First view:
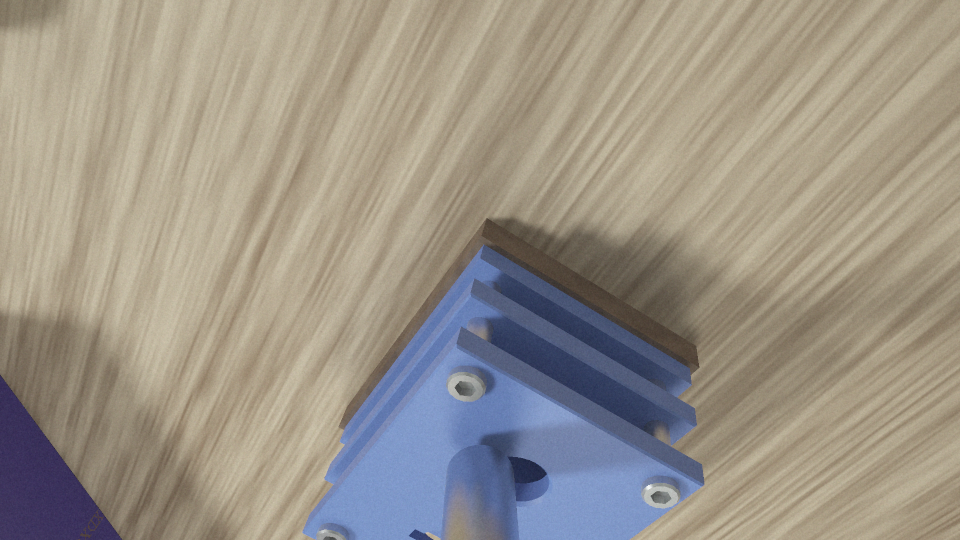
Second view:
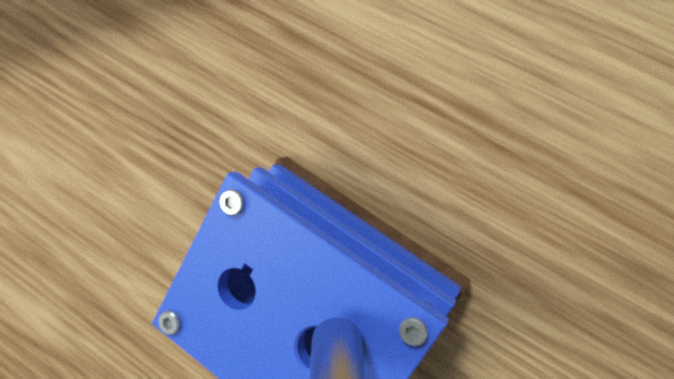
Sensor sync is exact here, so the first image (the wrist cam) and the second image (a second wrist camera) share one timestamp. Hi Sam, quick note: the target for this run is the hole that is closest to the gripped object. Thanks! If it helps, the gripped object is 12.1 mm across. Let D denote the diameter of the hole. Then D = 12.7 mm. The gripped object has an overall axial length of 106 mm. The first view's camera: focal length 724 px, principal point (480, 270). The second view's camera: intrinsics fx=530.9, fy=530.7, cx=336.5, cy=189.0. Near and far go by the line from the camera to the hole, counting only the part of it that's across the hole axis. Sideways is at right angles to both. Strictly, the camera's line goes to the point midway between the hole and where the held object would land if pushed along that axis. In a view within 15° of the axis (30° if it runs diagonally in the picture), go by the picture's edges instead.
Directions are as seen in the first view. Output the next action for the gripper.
Swing the gripped object's tail end 6° left and 20° away from the camera, pivoting on its leading end. Shift the gripped object 0.67 cm right and 0.57 cm away from the camera. Then push it straight in.
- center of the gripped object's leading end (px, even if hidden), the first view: (480, 471)
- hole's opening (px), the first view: (515, 482)
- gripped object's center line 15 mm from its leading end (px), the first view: (480, 521)
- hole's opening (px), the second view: (318, 351)
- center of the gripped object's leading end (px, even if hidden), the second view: (337, 337)
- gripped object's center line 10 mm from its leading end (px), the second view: (337, 360)
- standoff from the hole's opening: 0.37 cm
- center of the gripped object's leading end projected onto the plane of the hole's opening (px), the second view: (341, 331)
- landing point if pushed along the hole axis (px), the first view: (483, 455)
